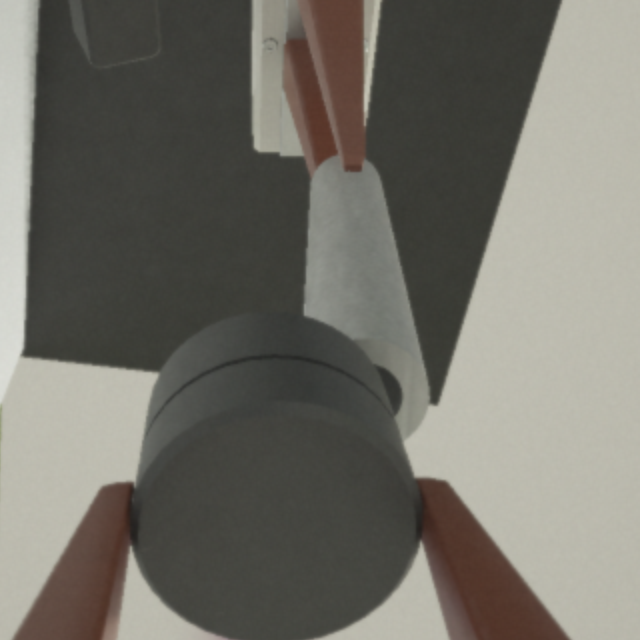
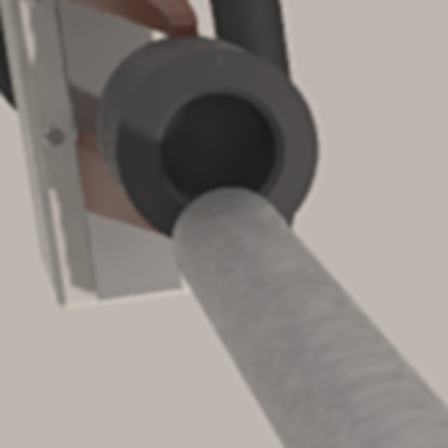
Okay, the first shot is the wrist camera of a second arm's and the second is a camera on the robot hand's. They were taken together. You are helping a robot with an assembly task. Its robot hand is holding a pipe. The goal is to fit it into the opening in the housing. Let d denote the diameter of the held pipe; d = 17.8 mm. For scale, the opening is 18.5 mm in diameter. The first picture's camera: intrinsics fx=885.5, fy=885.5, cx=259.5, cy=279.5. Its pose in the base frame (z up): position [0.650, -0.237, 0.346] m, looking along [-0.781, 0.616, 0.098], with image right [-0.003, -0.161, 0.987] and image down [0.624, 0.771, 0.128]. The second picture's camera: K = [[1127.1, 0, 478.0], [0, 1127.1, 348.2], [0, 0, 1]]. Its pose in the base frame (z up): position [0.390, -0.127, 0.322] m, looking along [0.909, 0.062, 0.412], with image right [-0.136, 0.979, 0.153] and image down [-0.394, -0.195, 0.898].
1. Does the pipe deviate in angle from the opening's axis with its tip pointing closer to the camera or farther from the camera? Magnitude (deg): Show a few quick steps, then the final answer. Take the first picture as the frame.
Tip at [364, 397]
50 mm back along its center line: [353, 270]
If it were straight, that would be at [327, 268]
The difference has a component of 6.8 px farther from the camera
At about 4.88 px/mm, that's 6.8 / 4.88 = 1.4 mm
Its rear end leans asin(1.4 / 50) = 2° that way, so its tip points closer to the camera
Final answer: 2° closer

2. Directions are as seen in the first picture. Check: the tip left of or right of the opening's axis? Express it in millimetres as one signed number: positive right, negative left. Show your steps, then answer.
Tip at [364, 397], opening at [268, 421]
Gap along the axis ≈ 4.3 mm
Pushed straight in, it lands at [368, 413]
Its miss has a component of 100.3 px right
Scale that way ≈ 7.51 px/mm
Offset = 100.3 / 7.51 = 13.4 mm
Final answer: 13.4

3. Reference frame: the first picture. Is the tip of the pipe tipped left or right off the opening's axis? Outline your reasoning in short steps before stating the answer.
Tip at [364, 397]
50 mm back along its center line: [353, 270]
If it were straight, that would be at [327, 268]
The difference has a component of 25.3 px right
At about 5.27 px/mm, that's 25.3 / 5.27 = 4.8 mm
Its rear end leans asin(4.8 / 50) = 6° that way, so its tip points left
Final answer: left

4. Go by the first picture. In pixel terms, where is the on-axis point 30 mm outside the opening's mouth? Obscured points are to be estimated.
[260, 327]

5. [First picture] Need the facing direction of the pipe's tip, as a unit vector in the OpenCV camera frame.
[-0.07, 0.36, -0.93]

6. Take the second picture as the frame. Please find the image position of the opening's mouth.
[221, 152]

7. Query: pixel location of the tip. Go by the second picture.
[228, 242]

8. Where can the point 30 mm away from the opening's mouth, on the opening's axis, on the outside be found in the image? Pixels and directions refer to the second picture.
[271, 193]

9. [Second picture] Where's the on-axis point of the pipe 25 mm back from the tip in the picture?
[273, 303]

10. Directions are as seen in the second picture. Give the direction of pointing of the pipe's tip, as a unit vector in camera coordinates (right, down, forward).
[-0.43, -0.42, 0.80]

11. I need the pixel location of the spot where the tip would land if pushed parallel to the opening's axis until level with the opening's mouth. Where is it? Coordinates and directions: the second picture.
[222, 235]

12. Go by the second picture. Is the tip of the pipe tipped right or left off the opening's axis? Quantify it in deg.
1° left

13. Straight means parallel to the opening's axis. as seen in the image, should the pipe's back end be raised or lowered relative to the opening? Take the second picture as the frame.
it should be raised.
